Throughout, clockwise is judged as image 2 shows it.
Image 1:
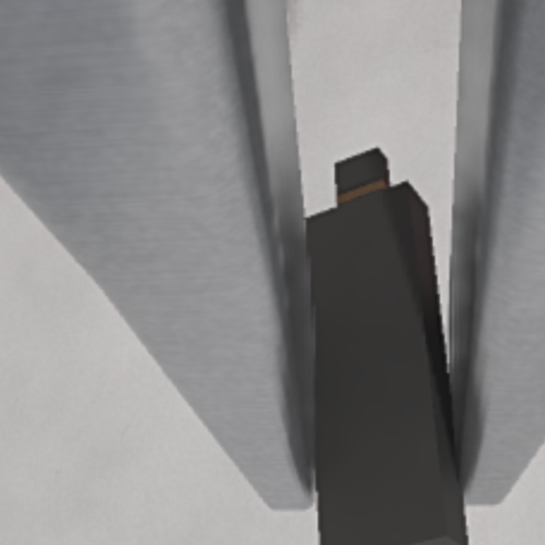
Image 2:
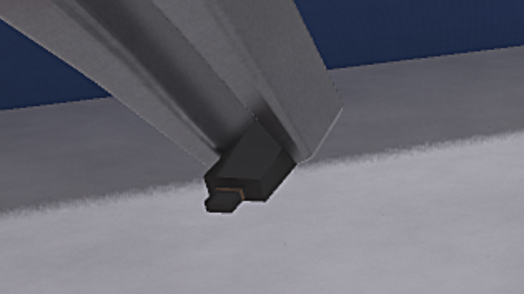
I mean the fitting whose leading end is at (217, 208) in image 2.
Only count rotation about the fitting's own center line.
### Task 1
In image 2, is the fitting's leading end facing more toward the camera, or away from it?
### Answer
Toward

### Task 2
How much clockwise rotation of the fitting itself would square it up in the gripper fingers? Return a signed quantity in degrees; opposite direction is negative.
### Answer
-26
